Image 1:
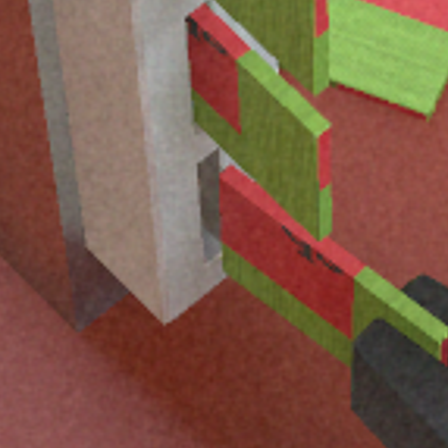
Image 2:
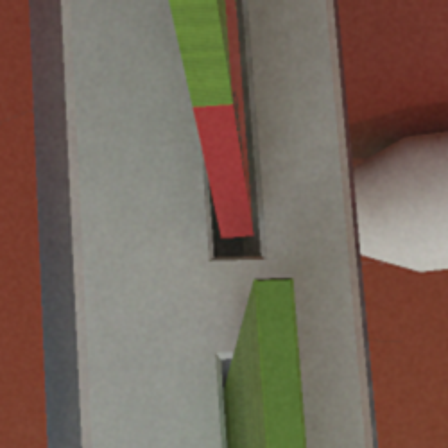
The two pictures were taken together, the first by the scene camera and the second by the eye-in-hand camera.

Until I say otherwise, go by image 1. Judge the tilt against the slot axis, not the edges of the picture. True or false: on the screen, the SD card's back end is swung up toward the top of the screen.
True

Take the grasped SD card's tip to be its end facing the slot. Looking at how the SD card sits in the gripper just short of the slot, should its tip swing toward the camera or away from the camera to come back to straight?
Its tip should swing 4° away from the camera.

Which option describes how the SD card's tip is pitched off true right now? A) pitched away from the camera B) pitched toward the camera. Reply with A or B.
B

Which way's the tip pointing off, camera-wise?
Toward the camera.
